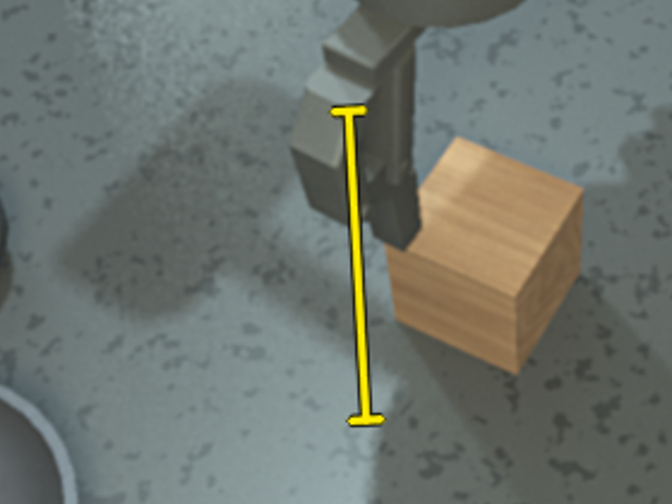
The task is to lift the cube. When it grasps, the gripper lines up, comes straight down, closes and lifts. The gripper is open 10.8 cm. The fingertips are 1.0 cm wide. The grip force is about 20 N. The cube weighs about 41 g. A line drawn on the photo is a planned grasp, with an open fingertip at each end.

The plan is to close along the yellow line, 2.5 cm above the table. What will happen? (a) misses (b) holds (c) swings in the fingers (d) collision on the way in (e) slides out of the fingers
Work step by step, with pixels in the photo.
Open fingertips: (348, 111) and (366, 420)
Way in: clear.
Between the pads: nothing. They close 0.4 cm to the side of it.
Answer: a
